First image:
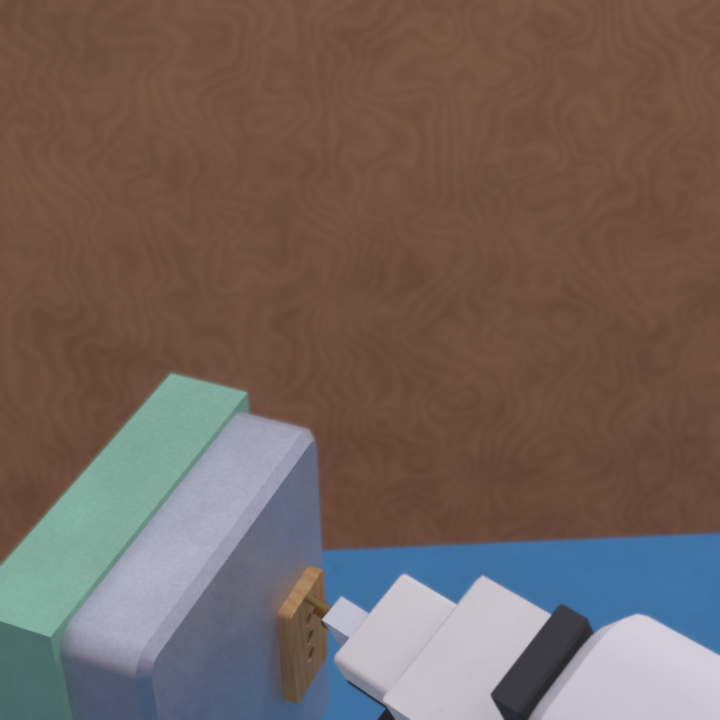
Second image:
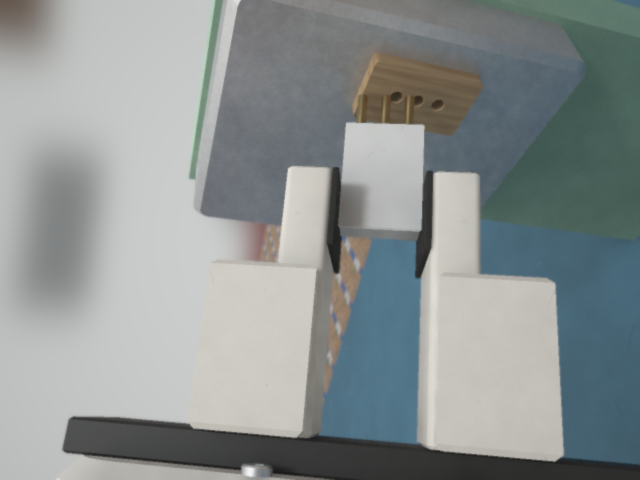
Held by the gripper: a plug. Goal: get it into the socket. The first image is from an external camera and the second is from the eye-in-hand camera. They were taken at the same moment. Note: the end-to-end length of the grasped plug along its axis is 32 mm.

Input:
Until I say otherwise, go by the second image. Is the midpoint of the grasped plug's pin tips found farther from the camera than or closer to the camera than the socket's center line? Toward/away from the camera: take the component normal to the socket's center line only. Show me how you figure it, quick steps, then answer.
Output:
The second image: tip at (386, 97), socket at (417, 101)
The first image: tip at (316, 609), socket at (310, 637)
Let g be the gap along the axis, d the offset away from the second image's camera, and s the offset to the right in the second image
s ≈ -6.3 mm
In the second image it looks -3.0 mm out along the axis: 0.66 g + 0.75 d + 0.03 s = -3.0
In the first image it looks -0.5 mm out along the axis: 0.95 g - 0.04 d + 0.32 s = -0.5
Solving: g = 1.4 mm, d = -5.0 mm
Answer: Closer
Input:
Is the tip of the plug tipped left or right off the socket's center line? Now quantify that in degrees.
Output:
Right, 15°
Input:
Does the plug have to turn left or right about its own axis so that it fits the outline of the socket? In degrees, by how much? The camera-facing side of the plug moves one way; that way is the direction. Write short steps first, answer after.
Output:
Across its tip, its midline runs from (358, 96) to (414, 97)
Matched to the socket, that would run from (360, 91) to (411, 103)
So it's rolled about 21° left
Answer: Right, 21°
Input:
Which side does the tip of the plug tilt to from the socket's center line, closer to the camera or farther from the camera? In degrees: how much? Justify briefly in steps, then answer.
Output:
If it were straight, the plug would be seen about 40° from end-on
It's seen about 57° from end-on
Its rear end leans 57 - 40 = 17° farther from the camera, so its tip points closer to the camera
Answer: Closer, 17°
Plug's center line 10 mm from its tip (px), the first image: (350, 631)
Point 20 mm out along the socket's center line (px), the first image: (399, 664)
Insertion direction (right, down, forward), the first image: [-0.92, -0.21, 0.33]
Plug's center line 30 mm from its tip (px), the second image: (379, 226)
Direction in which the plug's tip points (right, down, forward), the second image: [0.08, -0.95, 0.31]
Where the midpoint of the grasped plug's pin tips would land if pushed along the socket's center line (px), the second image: (385, 93)
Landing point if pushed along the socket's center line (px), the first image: (309, 607)
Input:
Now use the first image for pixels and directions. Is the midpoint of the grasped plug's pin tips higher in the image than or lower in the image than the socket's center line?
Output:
Higher
